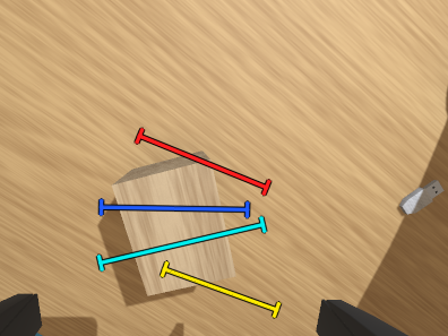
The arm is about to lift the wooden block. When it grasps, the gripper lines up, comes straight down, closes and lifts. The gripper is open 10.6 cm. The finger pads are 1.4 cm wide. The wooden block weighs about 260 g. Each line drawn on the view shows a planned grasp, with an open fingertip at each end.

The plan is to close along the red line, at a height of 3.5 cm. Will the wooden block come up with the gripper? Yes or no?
No
